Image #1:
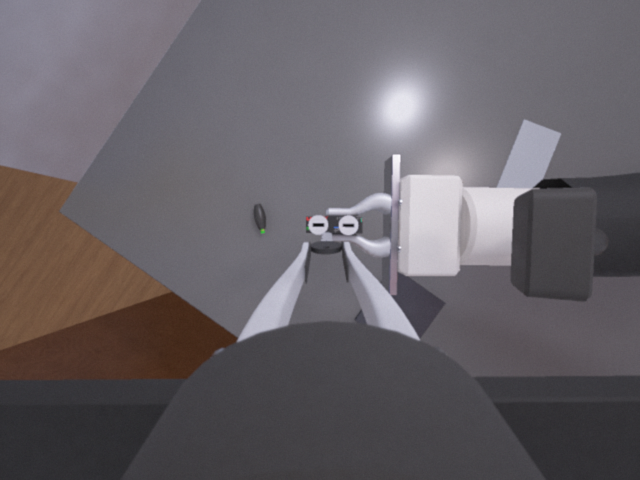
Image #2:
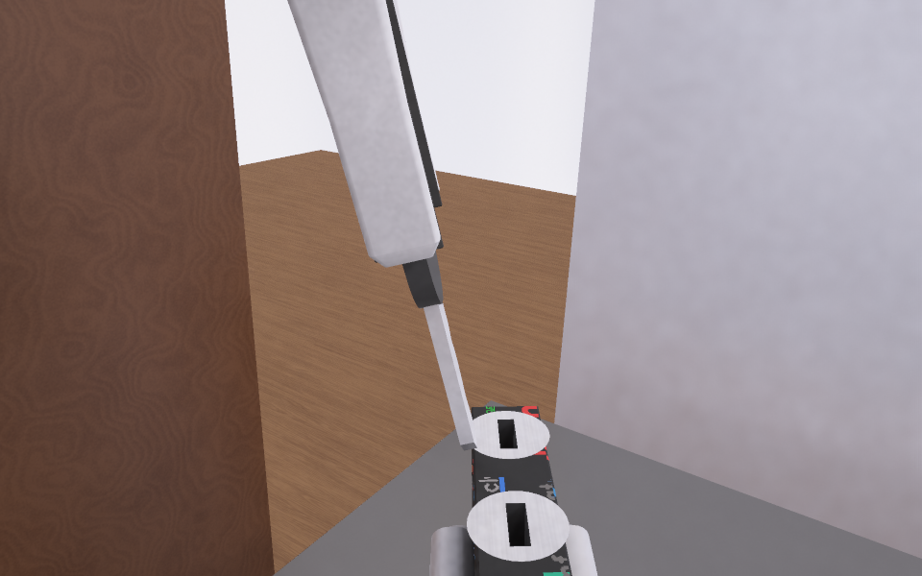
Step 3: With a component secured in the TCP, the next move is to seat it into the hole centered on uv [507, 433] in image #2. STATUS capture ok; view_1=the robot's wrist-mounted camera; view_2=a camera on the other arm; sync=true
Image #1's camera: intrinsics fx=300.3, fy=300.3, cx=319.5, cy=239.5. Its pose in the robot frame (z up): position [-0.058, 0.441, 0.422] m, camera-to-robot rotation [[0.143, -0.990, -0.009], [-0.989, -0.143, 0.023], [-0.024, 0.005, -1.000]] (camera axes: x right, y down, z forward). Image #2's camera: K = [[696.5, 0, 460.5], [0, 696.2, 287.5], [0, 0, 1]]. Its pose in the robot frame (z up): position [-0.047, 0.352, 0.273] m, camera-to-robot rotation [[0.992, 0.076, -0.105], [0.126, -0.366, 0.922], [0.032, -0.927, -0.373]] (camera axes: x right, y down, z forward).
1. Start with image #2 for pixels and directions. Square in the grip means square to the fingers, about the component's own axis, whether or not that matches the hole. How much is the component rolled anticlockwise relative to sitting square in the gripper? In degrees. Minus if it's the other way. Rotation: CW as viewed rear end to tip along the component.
0
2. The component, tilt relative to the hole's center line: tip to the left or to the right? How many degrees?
Right, 12°
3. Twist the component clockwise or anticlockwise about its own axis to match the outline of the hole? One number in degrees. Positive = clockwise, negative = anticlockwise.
+2
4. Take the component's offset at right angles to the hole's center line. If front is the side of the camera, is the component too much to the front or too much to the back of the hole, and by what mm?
Too much to the front, 5.8 mm.
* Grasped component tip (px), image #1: [326, 233]
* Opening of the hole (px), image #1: [318, 224]
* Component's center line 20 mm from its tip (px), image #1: [326, 241]
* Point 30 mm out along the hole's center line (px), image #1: [316, 225]
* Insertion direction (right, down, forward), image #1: [0.02, -0.05, 1.00]
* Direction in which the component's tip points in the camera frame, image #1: [0.02, -0.26, 0.97]
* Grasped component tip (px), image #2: [470, 444]
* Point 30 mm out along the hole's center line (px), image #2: [509, 260]
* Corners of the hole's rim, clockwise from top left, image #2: [497, 419], [513, 419], [517, 448], [500, 449]
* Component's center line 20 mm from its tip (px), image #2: [440, 331]
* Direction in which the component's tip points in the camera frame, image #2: [0.22, 0.90, 0.38]
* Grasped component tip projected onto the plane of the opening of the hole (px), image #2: [470, 454]
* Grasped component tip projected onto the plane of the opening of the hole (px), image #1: [326, 233]
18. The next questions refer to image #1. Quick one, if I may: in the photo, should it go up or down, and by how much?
Up, 6.2 mm
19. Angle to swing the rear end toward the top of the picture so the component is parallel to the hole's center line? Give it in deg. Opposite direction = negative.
+12
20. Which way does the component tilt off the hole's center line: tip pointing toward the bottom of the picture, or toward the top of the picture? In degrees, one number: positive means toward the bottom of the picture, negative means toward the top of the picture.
-12
